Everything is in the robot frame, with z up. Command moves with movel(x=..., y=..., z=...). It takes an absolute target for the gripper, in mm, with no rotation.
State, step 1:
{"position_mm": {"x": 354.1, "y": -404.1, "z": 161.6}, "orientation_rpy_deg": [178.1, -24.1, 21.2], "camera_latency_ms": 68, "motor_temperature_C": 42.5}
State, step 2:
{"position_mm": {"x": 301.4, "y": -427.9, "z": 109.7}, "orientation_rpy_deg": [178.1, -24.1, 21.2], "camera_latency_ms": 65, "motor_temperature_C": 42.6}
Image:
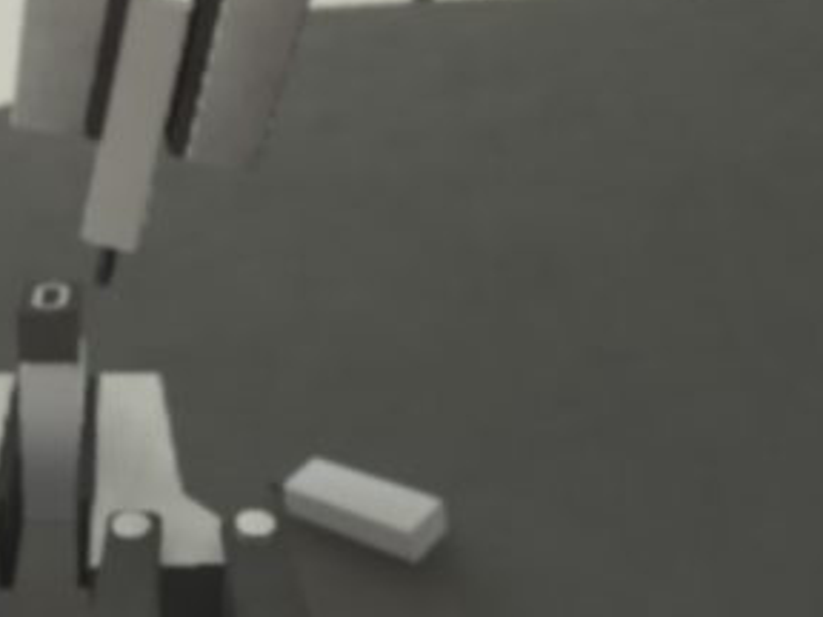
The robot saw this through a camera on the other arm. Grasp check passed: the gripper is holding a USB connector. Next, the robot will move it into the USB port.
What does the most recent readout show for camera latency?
65 ms
